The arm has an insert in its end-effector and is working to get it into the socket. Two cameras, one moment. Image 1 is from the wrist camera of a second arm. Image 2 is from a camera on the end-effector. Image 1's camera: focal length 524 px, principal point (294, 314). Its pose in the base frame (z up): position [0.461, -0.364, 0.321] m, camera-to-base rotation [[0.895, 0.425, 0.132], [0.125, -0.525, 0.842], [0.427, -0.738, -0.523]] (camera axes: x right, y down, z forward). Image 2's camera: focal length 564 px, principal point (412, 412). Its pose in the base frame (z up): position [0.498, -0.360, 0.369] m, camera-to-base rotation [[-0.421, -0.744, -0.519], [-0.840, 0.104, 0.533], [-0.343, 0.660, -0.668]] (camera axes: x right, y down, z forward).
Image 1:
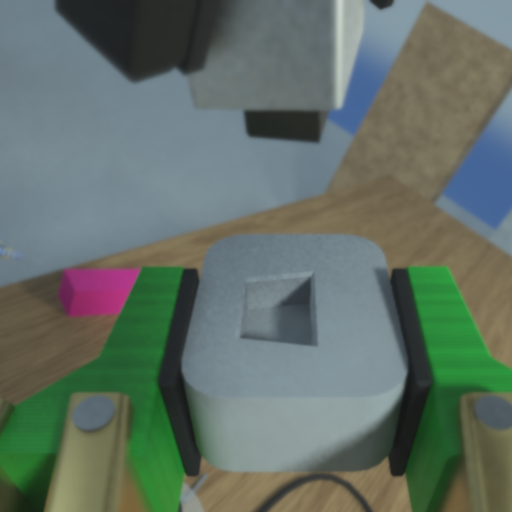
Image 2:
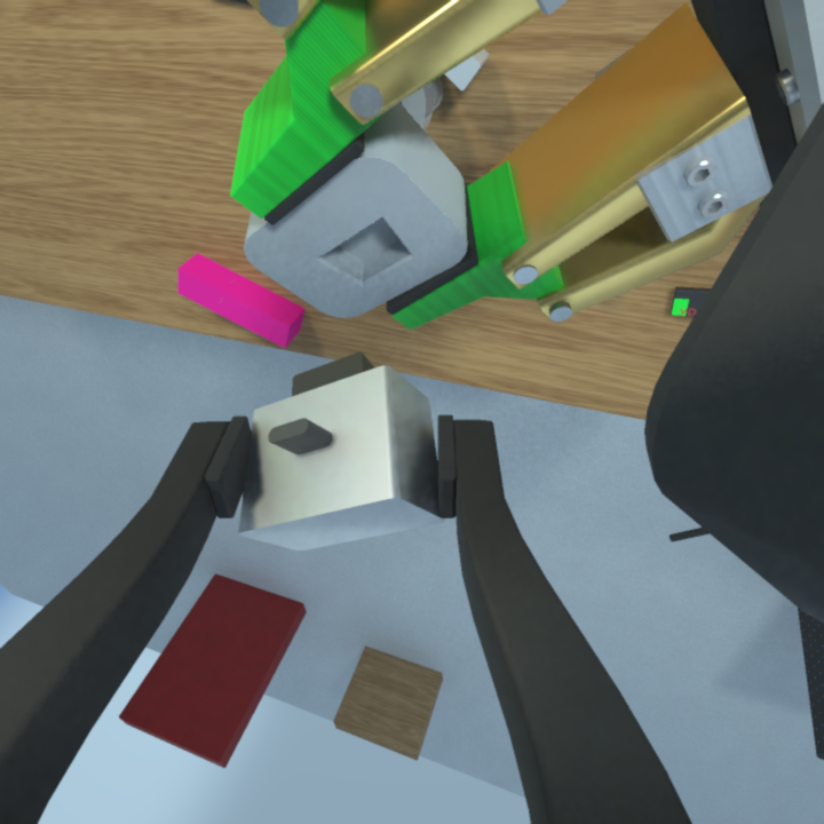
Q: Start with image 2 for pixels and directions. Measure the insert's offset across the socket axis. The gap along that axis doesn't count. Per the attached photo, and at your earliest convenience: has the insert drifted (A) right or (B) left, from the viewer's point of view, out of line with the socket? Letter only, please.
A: B

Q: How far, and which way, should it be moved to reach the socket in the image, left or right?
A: 3.3 mm right

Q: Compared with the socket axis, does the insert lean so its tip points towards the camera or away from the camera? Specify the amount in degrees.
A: 1.1° towards

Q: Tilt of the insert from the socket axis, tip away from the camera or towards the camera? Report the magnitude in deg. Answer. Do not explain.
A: 1.1° towards

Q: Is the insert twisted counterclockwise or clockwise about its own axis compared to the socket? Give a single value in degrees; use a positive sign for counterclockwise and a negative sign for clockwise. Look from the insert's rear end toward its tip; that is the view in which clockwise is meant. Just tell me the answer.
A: -10.0

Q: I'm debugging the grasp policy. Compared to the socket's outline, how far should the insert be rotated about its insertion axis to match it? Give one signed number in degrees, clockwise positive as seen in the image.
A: -10.0°

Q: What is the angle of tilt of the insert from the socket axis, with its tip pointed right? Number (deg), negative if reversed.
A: -4.0

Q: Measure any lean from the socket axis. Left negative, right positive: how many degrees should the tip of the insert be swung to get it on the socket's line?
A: 4.0°
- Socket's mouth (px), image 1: (277, 305)
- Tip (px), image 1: (293, 118)
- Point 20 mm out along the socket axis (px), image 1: (273, 179)
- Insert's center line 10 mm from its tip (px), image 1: (286, 23)
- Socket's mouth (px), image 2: (368, 256)
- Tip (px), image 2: (341, 373)
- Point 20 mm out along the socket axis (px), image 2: (362, 342)
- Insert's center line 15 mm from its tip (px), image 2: (341, 456)
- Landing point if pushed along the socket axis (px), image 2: (351, 254)
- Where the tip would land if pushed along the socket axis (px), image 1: (293, 295)

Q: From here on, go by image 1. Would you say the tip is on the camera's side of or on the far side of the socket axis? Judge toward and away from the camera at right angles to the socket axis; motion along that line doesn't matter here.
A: Far side

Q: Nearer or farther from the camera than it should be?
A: farther
